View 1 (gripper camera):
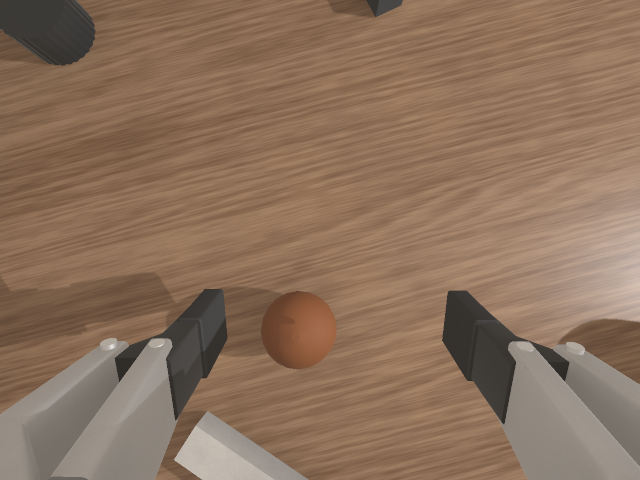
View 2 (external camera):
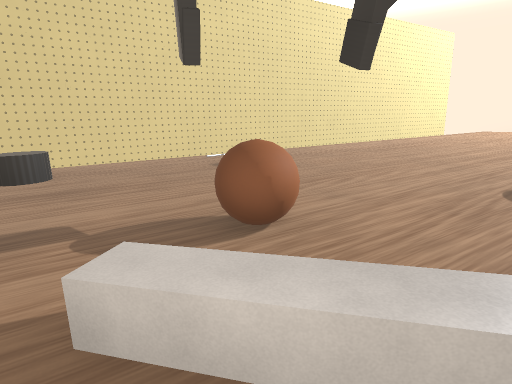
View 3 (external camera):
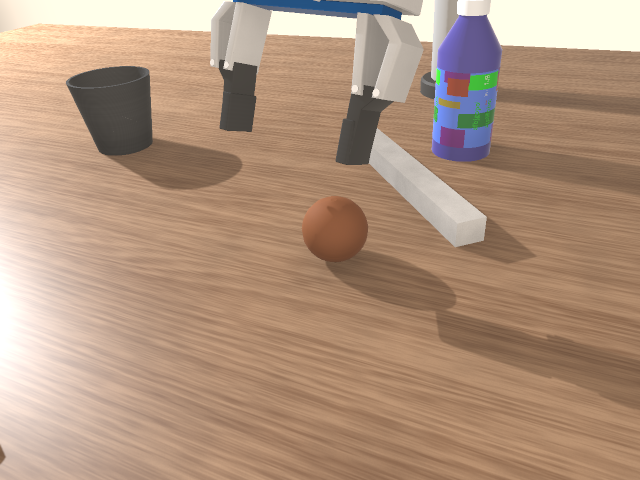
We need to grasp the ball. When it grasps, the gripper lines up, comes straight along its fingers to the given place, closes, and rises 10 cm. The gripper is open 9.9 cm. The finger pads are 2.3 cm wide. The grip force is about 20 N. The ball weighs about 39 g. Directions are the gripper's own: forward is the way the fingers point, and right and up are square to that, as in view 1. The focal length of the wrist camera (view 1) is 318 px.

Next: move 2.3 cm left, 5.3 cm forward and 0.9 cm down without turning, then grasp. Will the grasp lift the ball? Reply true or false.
false

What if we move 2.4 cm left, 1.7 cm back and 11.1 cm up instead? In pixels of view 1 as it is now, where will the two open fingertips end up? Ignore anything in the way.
(106, 22) and (424, 20)

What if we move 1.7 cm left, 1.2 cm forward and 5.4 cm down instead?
(209, 393) and (393, 395)

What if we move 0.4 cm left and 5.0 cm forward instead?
(244, 274) and (408, 275)

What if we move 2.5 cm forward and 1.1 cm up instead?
(238, 272) and (429, 273)
